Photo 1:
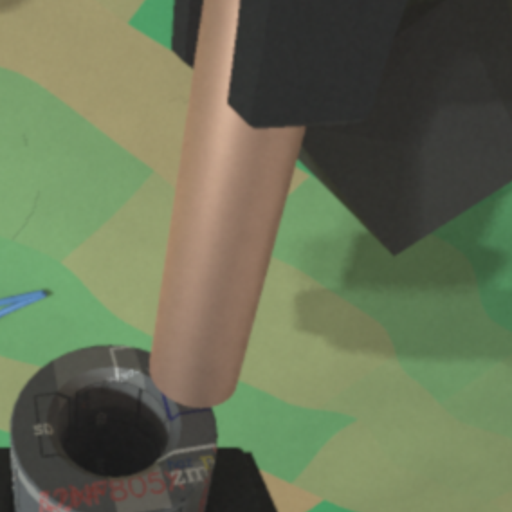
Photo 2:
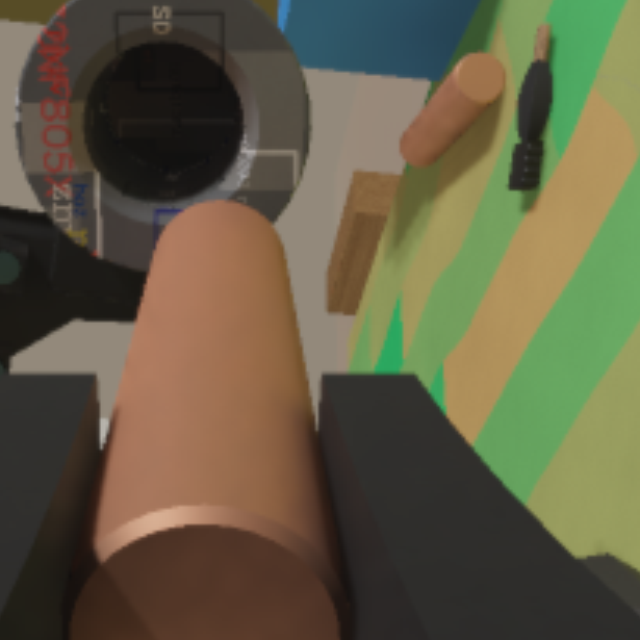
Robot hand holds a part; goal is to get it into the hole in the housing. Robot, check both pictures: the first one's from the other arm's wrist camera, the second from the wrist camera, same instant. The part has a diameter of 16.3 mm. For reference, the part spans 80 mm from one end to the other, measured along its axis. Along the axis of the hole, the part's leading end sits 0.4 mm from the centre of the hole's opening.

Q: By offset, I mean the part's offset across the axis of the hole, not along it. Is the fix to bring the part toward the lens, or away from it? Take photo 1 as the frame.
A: Toward the lens, 12.0 mm.

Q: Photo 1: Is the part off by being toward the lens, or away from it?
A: Away from the lens, 12.0 mm.

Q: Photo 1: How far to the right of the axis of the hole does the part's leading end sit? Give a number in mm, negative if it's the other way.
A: 12.9

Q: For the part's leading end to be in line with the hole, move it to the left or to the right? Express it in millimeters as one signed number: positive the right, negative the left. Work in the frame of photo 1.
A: -12.9

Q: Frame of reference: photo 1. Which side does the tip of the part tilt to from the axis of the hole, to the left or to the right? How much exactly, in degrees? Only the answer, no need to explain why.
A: left, 2.2 degrees

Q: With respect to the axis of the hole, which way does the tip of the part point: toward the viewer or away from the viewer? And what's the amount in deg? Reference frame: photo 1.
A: away, 0.4 degrees
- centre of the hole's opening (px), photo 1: [113, 418]
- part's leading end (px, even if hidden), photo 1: [192, 373]
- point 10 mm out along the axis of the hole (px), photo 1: [116, 376]
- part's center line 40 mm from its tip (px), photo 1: [231, 187]
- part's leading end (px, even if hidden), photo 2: [219, 265]
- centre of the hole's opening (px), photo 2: [162, 128]
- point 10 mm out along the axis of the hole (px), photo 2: [159, 138]
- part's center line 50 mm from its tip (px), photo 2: [213, 427]
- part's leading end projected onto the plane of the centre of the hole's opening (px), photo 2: [219, 264]
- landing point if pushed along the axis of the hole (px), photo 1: [192, 375]

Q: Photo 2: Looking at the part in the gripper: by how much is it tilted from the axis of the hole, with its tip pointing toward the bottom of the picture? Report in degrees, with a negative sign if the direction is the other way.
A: -2.0
